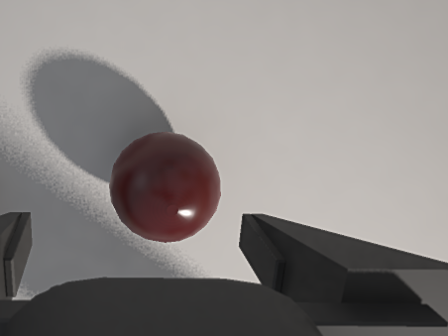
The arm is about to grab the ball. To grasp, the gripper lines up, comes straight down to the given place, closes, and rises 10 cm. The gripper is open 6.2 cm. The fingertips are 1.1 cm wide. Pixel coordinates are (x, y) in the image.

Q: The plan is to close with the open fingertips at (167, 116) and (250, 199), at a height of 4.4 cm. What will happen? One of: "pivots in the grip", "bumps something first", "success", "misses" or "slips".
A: slips
